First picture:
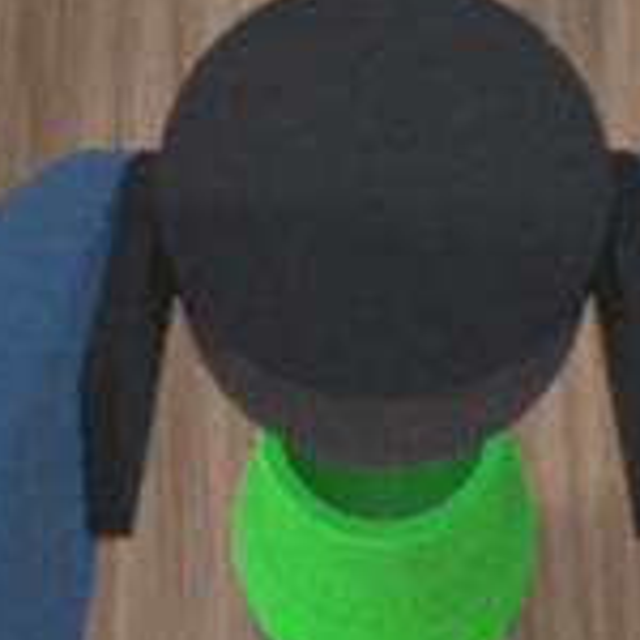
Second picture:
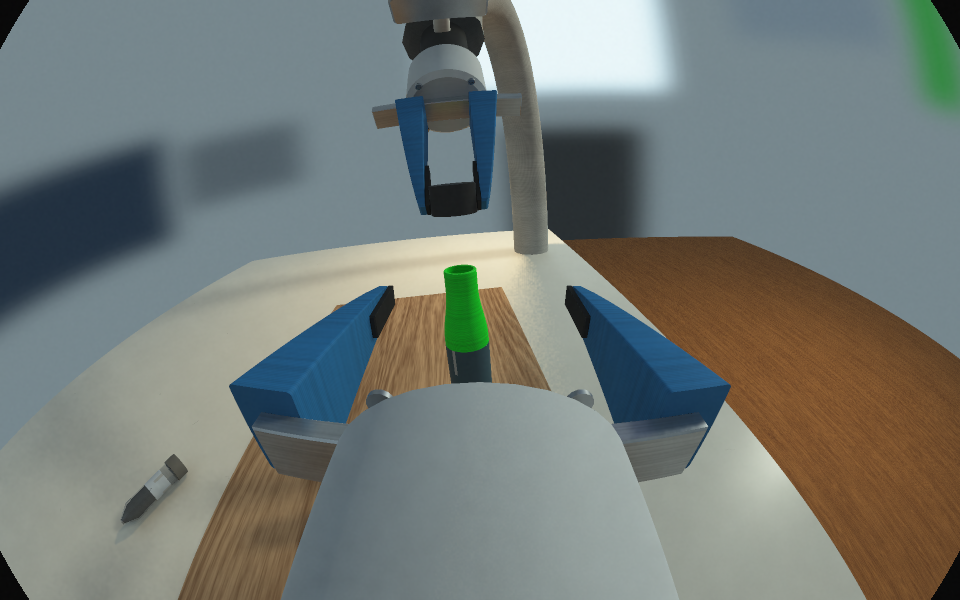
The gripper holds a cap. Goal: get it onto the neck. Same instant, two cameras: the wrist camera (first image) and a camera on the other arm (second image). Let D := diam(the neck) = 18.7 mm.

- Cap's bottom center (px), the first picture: (384,269)
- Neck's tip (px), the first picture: (383,417)
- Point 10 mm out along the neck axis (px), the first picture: (383,381)
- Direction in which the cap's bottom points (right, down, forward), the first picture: [0.00, 0.31, 0.95]
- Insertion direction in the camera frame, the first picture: [0.00, 0.31, 0.95]
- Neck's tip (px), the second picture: (459,269)
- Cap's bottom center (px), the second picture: (454,213)
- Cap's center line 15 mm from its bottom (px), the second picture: (451,185)
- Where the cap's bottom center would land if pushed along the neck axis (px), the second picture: (459,269)
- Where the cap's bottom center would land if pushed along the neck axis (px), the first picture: (384,402)
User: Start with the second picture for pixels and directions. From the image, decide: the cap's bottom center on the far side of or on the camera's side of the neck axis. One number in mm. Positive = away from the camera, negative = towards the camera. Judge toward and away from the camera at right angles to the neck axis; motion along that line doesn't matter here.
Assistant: -1.2
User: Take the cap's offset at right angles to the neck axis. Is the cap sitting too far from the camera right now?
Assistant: No
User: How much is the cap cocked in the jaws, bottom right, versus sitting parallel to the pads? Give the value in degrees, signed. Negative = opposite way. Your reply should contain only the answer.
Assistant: 0
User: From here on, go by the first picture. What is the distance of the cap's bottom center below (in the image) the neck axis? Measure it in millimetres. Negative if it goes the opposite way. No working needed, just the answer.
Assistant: -1.2
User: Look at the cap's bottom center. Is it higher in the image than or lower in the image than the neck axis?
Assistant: Higher
